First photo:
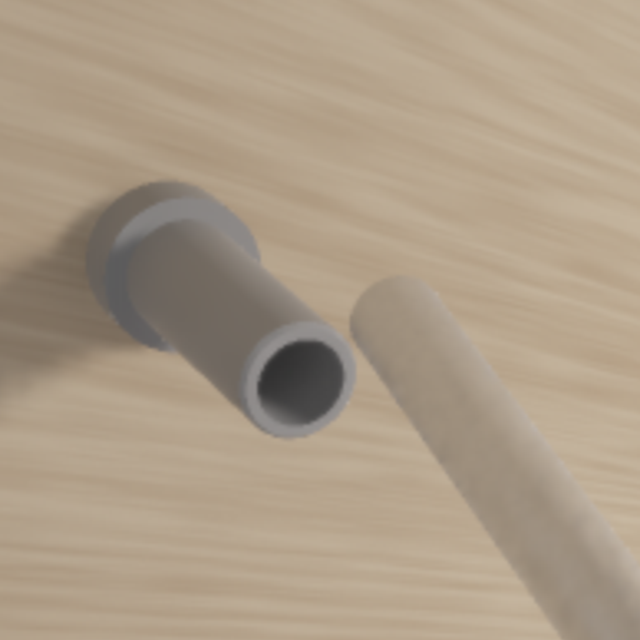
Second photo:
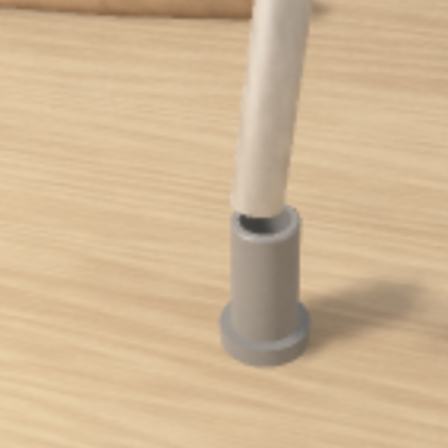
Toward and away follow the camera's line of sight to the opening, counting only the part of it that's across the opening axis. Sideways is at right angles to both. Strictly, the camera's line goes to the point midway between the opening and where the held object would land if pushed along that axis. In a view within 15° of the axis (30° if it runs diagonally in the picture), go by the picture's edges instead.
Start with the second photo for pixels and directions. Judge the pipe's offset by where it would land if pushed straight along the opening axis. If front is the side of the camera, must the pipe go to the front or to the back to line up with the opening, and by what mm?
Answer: To the back, 11.4 mm.
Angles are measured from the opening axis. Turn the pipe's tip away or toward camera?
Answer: away
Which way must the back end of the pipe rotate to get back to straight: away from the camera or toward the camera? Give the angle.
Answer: Toward the camera, 8°
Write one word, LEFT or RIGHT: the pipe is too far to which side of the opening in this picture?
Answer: LEFT
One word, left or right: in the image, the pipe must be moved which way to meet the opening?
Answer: right
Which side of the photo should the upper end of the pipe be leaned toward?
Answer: The left.
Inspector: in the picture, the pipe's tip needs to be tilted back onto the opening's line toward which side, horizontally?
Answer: Right
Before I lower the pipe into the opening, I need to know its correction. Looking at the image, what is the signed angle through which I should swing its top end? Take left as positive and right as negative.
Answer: 6°
